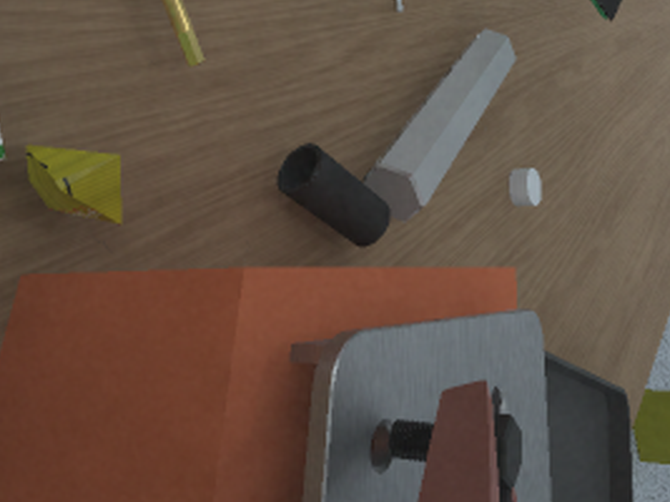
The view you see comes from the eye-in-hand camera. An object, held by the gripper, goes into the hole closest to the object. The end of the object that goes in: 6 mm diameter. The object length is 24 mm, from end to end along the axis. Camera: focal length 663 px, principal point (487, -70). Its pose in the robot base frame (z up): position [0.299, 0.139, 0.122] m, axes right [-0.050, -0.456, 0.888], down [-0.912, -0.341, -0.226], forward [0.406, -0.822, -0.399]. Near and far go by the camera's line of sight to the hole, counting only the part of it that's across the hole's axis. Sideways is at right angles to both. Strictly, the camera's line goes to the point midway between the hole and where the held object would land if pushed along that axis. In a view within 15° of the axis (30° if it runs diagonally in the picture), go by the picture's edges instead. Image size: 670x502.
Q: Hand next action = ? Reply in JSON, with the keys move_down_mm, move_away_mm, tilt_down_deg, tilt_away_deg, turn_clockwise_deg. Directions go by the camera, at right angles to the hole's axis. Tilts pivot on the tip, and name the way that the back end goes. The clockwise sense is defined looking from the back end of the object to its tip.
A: {"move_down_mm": 1.3, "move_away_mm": -1.4, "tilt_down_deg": -1, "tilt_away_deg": -7, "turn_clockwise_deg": 0}
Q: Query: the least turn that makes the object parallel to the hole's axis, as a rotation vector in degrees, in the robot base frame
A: [-7, 3, 0]
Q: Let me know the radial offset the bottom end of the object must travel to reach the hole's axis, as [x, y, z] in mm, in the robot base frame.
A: [-0.8, 1.7, 0.0]
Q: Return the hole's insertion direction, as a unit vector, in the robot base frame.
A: [0.00, 0.00, -1.00]
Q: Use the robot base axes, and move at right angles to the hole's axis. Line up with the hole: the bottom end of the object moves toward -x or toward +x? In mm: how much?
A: 1 mm -x
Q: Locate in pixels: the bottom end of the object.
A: (395, 438)
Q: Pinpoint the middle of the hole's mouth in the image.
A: (383, 445)
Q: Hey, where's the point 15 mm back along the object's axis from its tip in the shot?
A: (468, 446)
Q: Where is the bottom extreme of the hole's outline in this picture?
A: (380, 467)
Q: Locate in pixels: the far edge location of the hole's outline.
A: (392, 446)
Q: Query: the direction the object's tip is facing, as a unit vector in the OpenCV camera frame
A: [-0.94, 0.14, 0.32]
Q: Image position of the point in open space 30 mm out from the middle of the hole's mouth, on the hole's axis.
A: (529, 460)
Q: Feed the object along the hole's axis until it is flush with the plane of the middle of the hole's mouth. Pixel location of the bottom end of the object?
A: (388, 437)
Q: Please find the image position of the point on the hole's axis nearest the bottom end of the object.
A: (389, 446)
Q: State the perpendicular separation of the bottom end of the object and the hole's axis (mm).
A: 2
